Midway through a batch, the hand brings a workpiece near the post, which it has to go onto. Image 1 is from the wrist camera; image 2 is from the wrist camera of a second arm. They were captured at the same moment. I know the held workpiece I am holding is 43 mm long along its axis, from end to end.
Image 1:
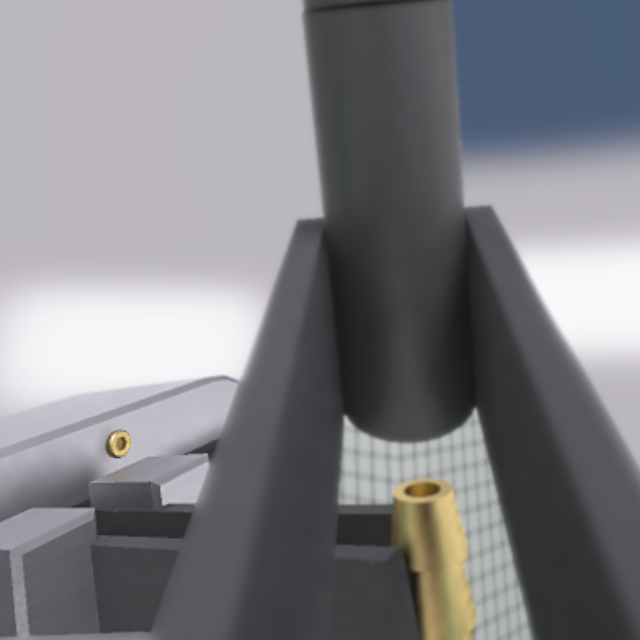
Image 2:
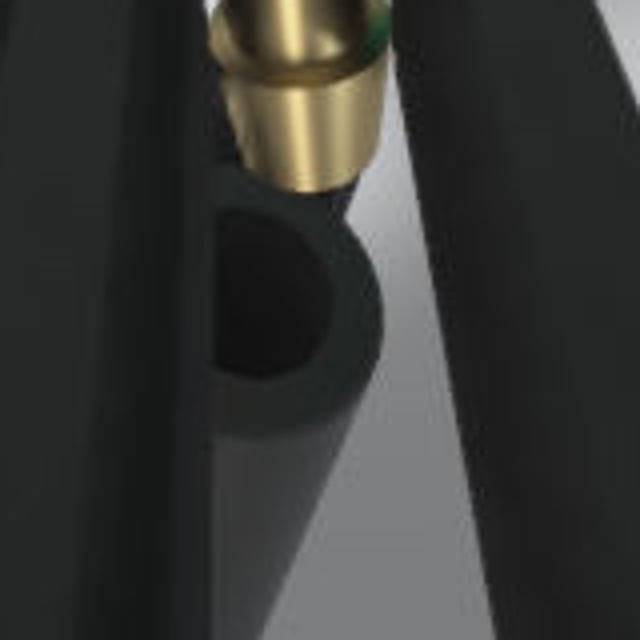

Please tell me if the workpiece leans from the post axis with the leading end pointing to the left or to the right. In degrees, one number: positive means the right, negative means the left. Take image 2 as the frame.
16

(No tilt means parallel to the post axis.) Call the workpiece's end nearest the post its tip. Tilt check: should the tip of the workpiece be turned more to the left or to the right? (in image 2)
left

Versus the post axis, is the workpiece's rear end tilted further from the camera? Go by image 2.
yes

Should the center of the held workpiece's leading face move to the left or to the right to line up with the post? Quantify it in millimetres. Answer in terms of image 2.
right, 3.8 mm

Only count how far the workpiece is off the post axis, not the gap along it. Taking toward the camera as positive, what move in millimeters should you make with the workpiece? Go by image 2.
1.9 mm

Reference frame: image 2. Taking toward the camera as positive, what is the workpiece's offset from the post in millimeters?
-1.9 mm
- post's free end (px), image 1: (422, 489)
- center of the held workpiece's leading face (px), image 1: (409, 401)
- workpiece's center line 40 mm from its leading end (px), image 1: (379, 40)
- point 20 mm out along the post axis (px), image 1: (401, 312)
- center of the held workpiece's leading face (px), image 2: (247, 288)
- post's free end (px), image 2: (309, 137)
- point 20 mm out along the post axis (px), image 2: (335, 447)
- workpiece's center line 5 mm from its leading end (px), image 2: (227, 345)
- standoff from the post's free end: 10.9 mm
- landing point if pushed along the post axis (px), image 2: (229, 117)
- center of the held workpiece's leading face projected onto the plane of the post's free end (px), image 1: (421, 505)

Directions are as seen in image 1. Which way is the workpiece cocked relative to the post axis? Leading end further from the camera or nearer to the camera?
further

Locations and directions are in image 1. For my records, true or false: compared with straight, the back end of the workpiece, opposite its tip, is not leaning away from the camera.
True
